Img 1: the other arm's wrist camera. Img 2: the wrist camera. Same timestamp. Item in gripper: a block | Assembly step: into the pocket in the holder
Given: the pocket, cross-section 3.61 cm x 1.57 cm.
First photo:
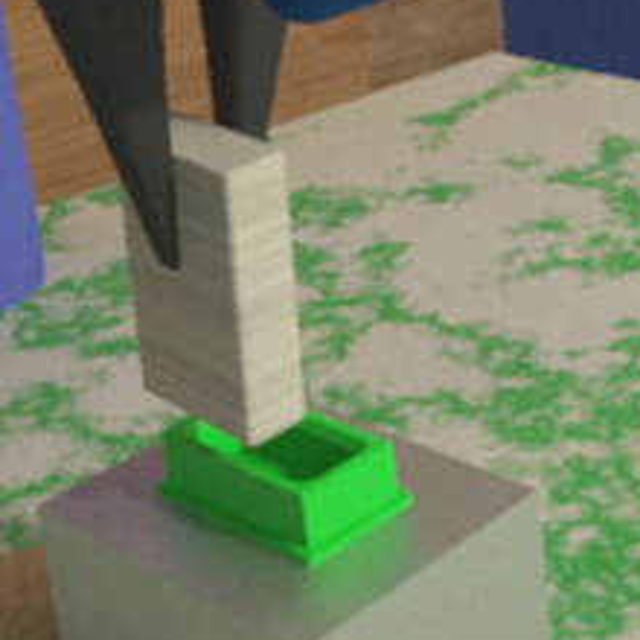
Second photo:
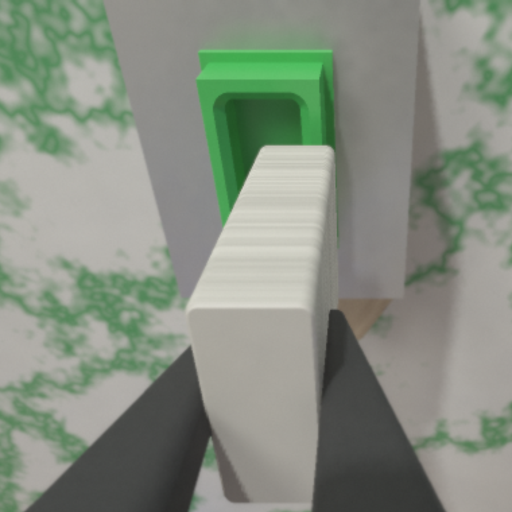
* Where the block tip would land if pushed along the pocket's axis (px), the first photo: [228, 446]
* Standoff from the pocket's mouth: 10.1 mm
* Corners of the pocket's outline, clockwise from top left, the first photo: [189, 429], [246, 399], [361, 445], [303, 479]
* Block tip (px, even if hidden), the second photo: [302, 227]
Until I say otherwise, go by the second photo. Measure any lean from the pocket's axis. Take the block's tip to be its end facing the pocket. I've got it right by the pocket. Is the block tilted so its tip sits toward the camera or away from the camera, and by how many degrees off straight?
Tip away from the camera, 5°
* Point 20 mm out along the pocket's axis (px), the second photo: [255, 230]
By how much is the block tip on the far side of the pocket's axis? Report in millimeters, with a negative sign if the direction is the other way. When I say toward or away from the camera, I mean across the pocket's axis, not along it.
2.4
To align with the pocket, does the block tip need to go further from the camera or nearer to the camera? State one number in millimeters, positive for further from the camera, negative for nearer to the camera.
-2.4
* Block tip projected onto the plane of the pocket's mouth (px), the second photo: [306, 204]
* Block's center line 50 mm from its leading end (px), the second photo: [271, 378]
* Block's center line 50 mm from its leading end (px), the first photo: [200, 178]
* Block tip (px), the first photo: [222, 402]
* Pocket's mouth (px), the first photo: [273, 437]
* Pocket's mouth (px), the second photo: [269, 184]
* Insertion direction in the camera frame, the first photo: [0.09, 0.95, 0.29]
